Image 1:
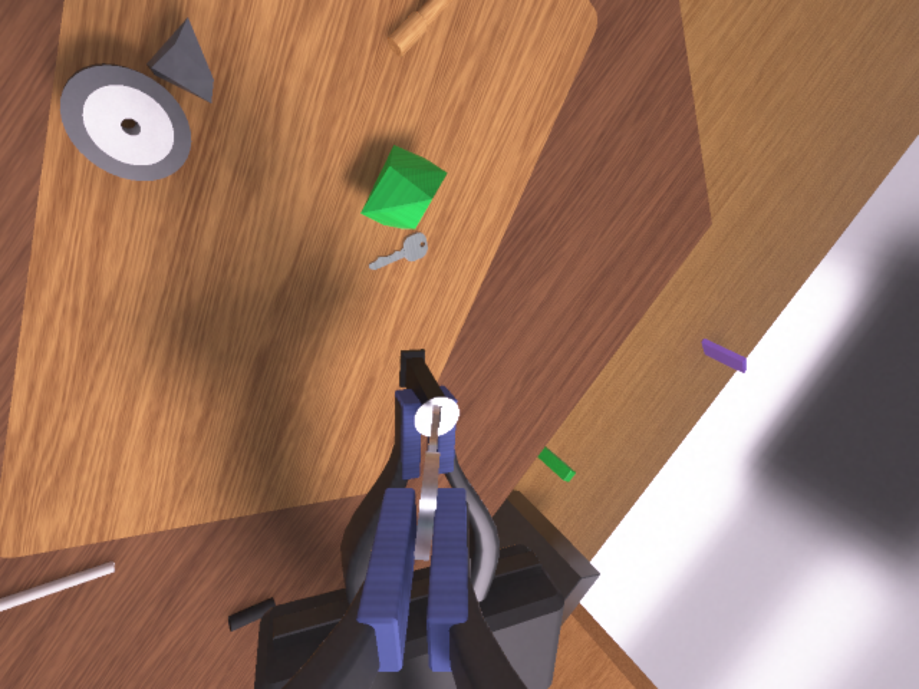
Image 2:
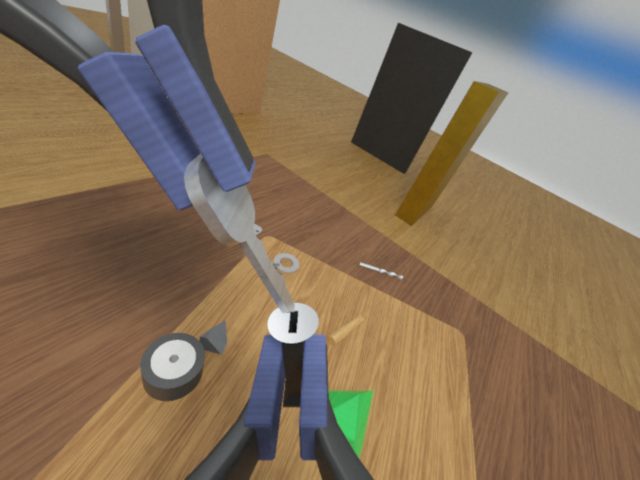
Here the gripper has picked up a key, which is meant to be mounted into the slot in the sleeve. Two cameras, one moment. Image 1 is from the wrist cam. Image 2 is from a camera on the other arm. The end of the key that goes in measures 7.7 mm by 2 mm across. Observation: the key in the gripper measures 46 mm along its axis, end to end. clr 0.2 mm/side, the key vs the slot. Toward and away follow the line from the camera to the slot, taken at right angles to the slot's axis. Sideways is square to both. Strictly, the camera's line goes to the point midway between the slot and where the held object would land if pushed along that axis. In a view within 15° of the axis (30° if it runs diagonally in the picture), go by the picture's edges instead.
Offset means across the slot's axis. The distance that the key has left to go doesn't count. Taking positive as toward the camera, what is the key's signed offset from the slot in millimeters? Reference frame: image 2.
-3.8 mm

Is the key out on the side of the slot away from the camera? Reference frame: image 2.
Yes

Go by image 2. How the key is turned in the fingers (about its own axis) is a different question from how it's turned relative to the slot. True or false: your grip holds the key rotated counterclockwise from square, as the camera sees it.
False

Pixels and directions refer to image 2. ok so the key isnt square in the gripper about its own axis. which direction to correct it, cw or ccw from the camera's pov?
ccw

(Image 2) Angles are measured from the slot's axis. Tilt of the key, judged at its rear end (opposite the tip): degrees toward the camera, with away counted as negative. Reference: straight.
-3°

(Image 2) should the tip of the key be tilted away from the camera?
yes

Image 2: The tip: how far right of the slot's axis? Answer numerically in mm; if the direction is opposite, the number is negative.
-0.3

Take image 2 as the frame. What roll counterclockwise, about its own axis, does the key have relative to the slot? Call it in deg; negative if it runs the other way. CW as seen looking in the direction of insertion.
-1

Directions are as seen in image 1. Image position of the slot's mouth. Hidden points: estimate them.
(437, 417)

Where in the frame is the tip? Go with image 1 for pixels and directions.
(436, 408)

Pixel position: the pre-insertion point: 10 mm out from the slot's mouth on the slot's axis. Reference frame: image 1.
(447, 437)

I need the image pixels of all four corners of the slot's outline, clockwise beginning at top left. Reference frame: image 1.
(434, 406), (442, 405), (439, 427), (432, 428)

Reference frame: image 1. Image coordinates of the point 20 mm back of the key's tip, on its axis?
(432, 452)

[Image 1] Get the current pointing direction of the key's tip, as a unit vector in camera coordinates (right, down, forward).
[0.00, -0.41, 0.91]

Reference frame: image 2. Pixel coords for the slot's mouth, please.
(293, 321)

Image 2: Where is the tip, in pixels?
(291, 309)

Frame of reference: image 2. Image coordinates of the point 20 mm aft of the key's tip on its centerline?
(259, 255)

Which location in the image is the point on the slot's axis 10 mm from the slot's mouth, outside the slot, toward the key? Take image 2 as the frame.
(291, 294)

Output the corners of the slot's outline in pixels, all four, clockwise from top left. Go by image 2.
(290, 310), (298, 310), (296, 333), (287, 333)

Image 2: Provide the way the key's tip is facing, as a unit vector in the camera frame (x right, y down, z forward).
[0.34, 0.78, 0.52]

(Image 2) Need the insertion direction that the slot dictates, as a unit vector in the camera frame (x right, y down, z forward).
[0.00, 0.83, 0.56]

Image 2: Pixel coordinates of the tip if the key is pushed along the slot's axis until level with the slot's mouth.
(291, 311)

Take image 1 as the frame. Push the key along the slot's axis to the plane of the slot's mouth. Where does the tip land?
(435, 406)
